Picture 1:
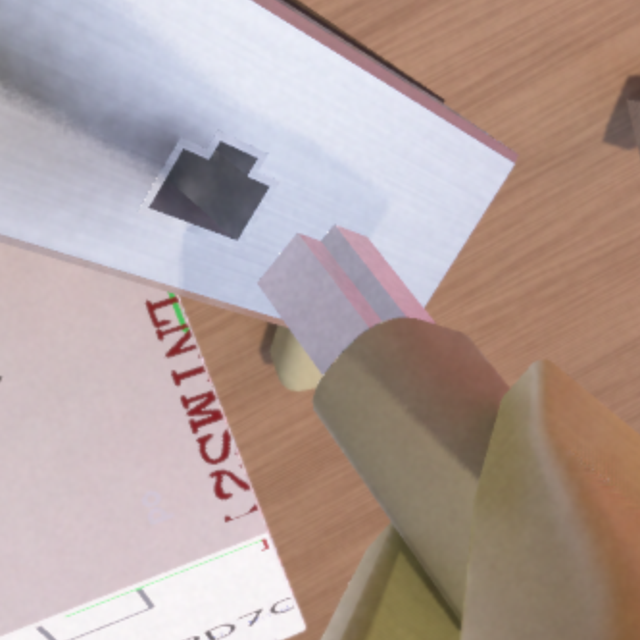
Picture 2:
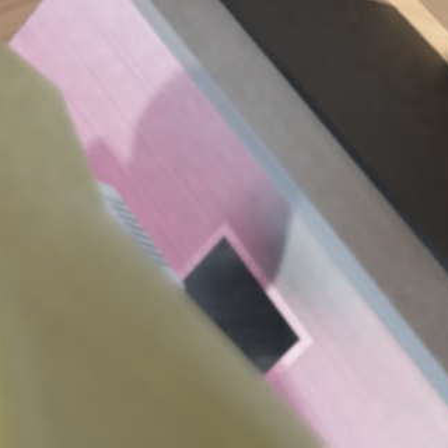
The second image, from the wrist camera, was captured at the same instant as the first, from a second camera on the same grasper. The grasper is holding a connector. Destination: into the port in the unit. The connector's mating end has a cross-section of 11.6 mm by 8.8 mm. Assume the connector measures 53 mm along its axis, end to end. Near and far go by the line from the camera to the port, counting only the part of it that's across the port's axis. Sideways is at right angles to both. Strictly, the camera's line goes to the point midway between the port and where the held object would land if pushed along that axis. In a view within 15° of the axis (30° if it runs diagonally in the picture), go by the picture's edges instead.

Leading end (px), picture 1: [316, 269]
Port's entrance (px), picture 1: [211, 196]
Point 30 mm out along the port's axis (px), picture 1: [392, 352]
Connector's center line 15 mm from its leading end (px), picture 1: [393, 371]
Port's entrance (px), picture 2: [238, 310]
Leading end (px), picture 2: [123, 261]
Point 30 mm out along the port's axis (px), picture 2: [13, 310]
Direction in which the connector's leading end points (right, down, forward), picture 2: [0.59, 0.31, 0.74]
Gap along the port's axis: 12.2 mm
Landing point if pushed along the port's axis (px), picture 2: [205, 264]
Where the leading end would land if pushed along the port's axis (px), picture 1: [249, 212]
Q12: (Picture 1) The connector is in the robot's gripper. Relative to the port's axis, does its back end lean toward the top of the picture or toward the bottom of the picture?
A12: Down
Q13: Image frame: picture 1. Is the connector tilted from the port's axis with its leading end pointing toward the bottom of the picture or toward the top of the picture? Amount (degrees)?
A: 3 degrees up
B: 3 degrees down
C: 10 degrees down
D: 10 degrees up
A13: D
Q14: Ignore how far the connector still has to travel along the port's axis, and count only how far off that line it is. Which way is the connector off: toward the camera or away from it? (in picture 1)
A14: Away from the camera, 5.2 mm.
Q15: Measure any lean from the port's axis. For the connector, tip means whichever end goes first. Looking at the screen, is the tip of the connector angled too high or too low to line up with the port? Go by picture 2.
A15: Too low
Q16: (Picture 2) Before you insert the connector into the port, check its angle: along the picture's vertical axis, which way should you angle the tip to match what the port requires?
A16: Up
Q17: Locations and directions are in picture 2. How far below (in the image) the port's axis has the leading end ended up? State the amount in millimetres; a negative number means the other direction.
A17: -4.1
